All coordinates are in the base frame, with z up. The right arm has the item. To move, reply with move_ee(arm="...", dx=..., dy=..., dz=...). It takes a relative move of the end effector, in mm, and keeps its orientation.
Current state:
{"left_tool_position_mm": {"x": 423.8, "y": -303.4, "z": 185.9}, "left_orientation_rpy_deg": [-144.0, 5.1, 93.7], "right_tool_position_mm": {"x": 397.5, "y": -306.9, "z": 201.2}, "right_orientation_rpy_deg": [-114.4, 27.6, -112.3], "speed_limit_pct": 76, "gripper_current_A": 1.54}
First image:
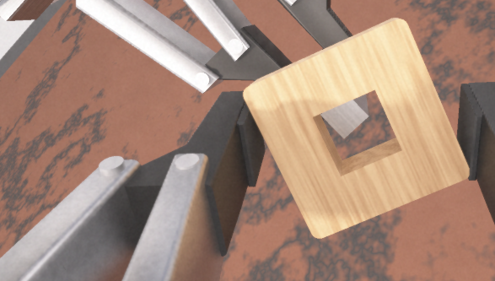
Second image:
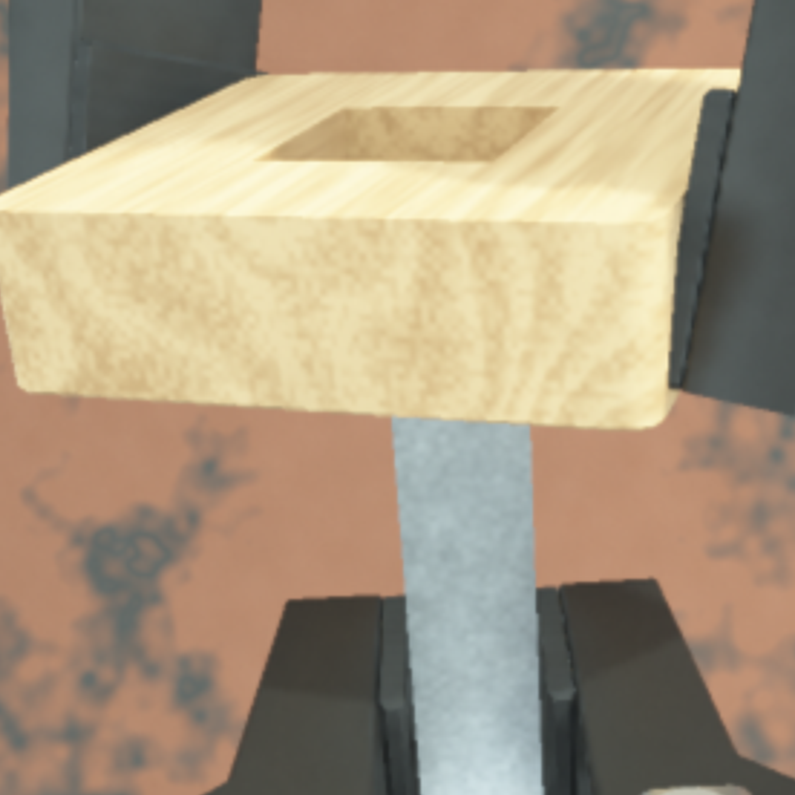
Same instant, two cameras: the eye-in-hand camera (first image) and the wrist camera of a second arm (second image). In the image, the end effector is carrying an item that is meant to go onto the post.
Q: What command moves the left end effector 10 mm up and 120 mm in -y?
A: move_ee(arm="left", dx=0.0, dy=-120.0, dz=10.0)

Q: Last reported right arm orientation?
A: [-114.4, 27.6, -112.3]
